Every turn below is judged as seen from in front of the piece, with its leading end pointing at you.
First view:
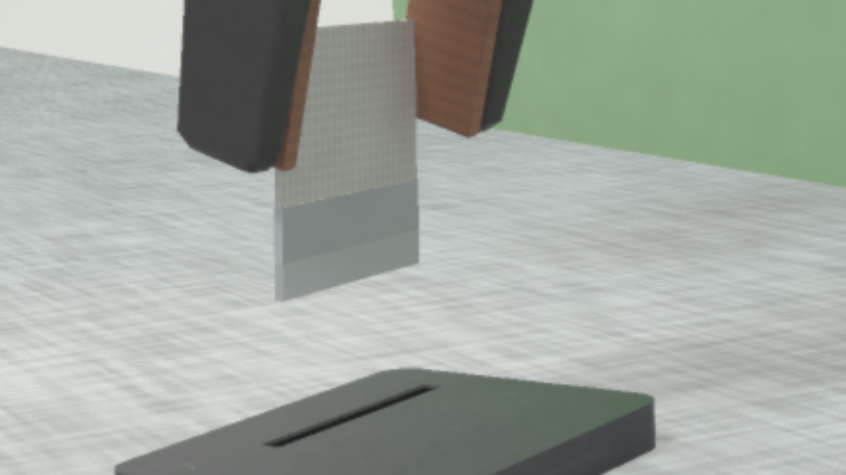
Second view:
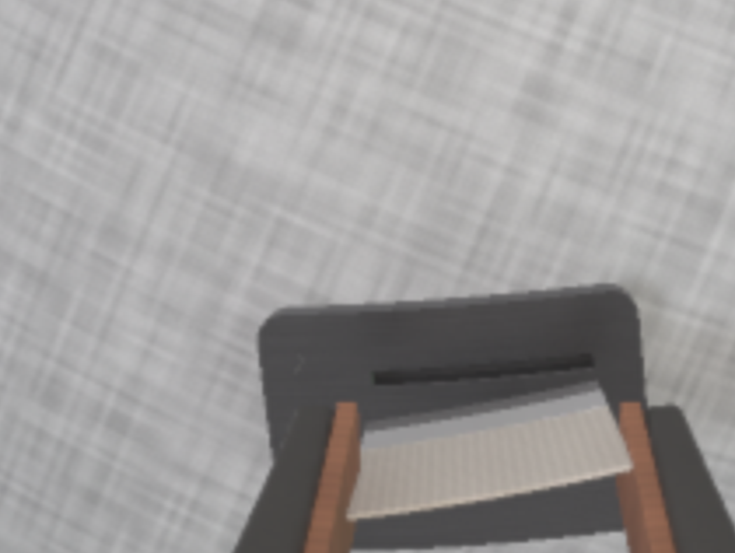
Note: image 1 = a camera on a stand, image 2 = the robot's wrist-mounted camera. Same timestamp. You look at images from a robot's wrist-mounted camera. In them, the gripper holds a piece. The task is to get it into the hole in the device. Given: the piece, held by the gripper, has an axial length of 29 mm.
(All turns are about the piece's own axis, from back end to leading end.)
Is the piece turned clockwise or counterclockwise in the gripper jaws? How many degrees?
Clockwise, 11°
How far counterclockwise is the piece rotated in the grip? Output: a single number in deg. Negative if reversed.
-11
